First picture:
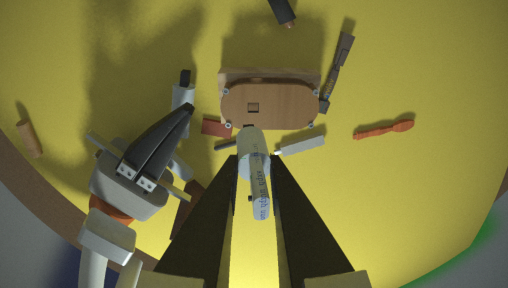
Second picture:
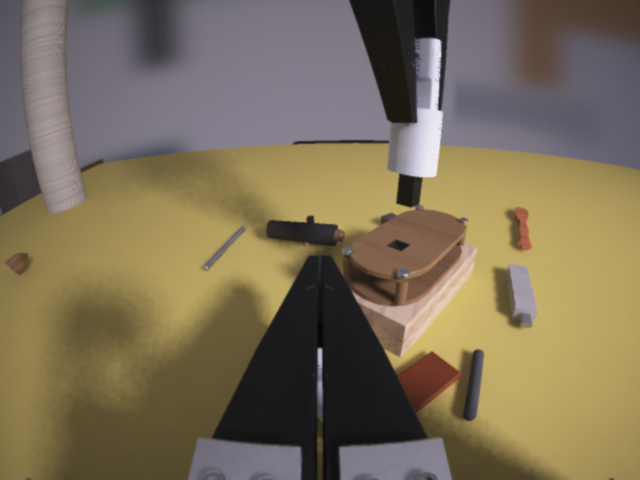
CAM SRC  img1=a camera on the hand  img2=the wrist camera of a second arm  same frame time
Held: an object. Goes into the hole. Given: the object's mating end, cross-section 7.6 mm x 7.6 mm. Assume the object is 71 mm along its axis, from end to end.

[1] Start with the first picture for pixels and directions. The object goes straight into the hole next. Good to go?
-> No. Tilt the object's back end 6.1 degrees left, pivoting on its leading end. Shift the object 3.3 mm right and 5.4 mm towards the camera. Then guide it straight in.
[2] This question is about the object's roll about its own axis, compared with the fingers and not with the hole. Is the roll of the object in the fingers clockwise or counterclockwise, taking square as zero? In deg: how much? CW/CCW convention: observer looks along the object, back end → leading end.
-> 0.0 degrees
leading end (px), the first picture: (248, 128)
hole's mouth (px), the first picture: (253, 107)
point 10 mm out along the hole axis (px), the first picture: (253, 113)
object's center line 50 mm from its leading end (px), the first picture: (256, 178)
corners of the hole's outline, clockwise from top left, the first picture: (248, 103), (258, 103), (258, 112), (248, 112)
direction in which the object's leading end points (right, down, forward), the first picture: [-0.11, -0.58, 0.81]
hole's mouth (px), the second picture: (398, 245)
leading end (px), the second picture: (407, 204)
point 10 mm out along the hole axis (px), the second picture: (399, 226)
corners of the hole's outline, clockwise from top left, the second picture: (387, 245), (395, 239), (409, 244), (401, 250)
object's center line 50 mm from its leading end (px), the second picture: (418, 88)
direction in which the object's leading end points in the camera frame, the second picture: [-0.03, 0.92, 0.40]
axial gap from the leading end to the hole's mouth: 23.4 mm
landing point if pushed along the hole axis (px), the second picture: (404, 251)
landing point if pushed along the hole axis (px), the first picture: (249, 113)
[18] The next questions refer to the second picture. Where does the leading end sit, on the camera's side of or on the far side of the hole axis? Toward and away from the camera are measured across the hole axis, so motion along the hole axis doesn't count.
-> camera's side
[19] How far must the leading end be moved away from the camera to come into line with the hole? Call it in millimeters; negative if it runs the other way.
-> +5.6
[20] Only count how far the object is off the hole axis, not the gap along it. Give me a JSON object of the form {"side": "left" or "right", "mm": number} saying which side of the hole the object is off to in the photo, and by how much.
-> {"side": "right", "mm": 2.9}
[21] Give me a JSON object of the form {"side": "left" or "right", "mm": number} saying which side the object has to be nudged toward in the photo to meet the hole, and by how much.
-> {"side": "left", "mm": 2.9}
